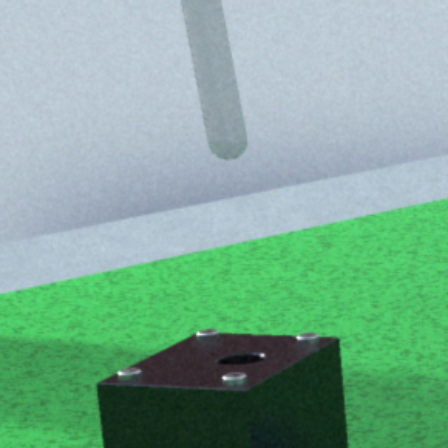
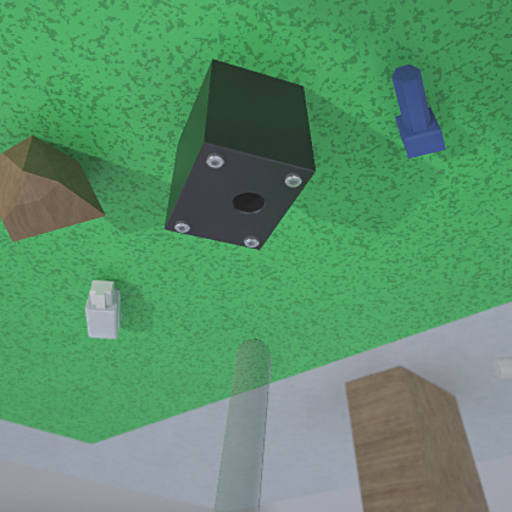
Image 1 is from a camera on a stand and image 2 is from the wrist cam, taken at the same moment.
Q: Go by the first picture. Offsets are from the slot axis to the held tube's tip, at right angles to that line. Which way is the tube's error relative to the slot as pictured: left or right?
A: Right

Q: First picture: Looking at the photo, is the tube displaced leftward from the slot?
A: No

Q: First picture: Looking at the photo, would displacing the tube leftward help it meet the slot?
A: Yes

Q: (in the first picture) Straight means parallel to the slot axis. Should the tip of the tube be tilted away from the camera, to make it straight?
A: Yes

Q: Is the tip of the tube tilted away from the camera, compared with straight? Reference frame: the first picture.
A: No

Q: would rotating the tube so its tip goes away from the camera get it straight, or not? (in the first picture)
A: yes

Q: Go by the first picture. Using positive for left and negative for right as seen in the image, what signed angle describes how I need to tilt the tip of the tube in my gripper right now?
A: 5°

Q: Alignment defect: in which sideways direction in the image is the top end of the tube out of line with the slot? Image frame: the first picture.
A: Left

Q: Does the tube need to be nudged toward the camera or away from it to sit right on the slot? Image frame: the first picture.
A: Toward it
